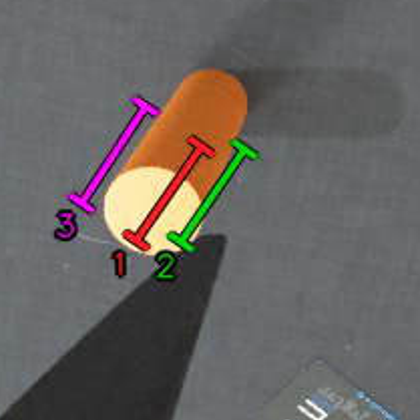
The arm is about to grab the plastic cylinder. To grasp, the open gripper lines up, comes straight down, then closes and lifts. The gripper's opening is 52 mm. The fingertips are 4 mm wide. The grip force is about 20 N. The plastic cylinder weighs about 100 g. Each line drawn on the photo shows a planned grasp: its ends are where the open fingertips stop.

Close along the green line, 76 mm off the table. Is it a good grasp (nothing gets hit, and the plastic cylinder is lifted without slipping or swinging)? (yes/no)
no
